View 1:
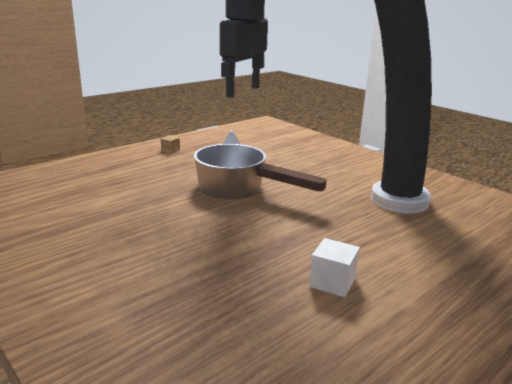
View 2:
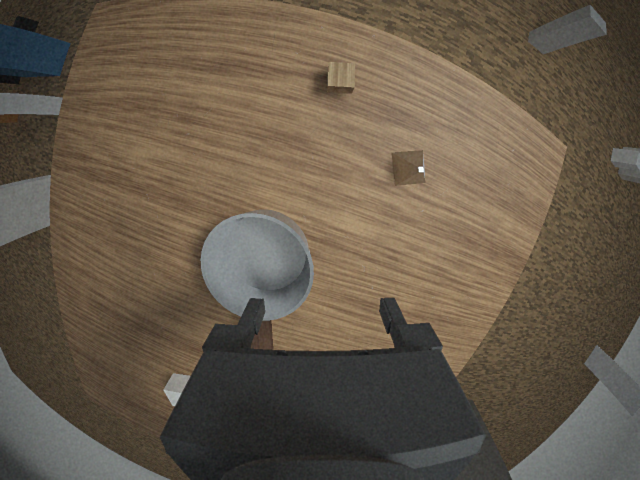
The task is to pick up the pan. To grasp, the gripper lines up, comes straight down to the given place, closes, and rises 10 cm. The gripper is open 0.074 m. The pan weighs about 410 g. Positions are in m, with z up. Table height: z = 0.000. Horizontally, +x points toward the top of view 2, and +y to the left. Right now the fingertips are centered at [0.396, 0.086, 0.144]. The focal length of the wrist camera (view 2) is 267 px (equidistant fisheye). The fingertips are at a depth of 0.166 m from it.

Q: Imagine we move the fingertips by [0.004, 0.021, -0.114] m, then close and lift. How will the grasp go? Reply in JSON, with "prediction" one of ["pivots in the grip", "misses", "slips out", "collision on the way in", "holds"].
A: {"prediction": "pivots in the grip"}
